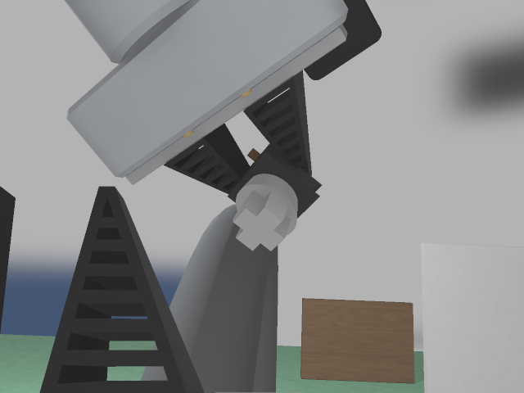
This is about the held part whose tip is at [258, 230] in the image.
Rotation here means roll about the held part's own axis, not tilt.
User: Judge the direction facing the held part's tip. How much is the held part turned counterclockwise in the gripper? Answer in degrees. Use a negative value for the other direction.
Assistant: +17

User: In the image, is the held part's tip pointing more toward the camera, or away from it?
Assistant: toward

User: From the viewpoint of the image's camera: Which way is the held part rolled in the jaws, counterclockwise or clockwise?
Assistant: counterclockwise

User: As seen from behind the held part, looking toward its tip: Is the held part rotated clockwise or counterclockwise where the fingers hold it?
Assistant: clockwise
